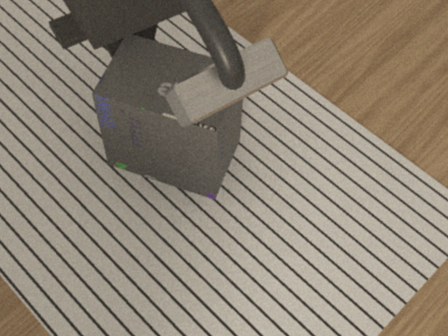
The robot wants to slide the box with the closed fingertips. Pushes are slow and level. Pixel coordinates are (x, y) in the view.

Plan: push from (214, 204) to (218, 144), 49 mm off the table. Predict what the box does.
It slides, and turns counterclockwise by about 15° (seen from above).
